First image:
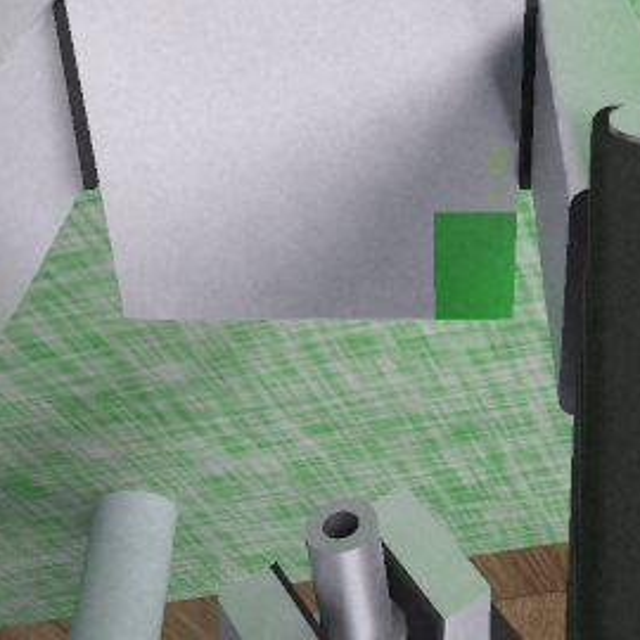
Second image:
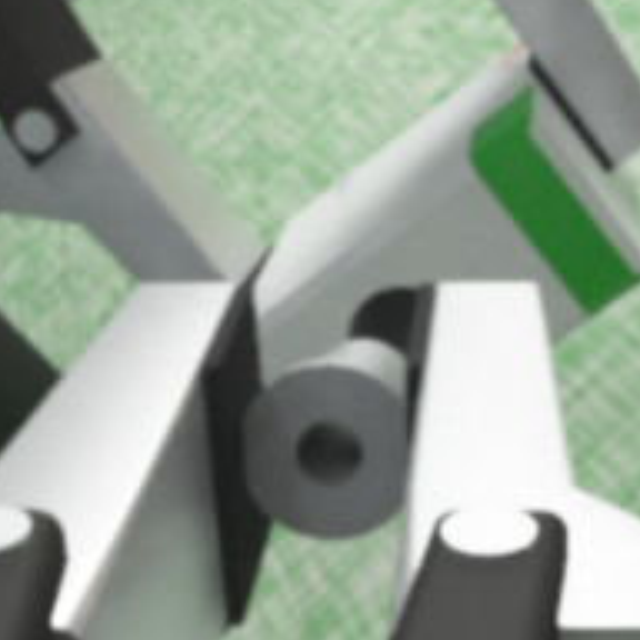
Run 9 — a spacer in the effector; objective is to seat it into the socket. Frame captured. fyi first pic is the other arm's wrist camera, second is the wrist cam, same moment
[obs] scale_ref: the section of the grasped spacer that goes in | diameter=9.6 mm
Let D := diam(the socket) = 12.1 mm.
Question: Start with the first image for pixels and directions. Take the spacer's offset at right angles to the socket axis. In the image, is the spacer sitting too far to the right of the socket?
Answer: Yes
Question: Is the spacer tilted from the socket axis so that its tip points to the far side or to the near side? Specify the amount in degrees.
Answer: 9 degrees to the far side
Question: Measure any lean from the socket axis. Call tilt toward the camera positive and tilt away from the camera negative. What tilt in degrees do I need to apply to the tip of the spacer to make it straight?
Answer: +9°
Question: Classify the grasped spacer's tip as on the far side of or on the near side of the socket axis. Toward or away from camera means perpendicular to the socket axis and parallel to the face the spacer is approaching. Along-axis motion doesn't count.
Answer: near side
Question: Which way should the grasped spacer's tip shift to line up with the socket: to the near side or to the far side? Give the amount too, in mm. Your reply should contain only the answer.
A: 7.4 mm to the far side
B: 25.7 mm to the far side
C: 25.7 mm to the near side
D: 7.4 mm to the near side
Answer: A
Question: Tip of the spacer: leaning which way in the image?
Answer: Left
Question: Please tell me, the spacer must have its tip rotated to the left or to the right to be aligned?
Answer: To the right.
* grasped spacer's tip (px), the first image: (341, 524)
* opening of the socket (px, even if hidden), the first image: (289, 263)
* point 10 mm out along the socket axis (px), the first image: (295, 327)
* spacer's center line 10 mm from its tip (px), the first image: (350, 583)
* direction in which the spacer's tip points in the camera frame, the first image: [-0.09, -0.93, -0.37]
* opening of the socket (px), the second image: (403, 340)
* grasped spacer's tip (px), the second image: (362, 396)
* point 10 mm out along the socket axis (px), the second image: (396, 373)
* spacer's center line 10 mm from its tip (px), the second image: (347, 423)
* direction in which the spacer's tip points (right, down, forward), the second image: [0.03, -0.24, 0.97]
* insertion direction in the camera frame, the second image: [0.01, -0.40, 0.92]
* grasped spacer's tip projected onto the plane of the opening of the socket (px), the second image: (399, 265)
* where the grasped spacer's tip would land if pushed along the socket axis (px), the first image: (324, 302)
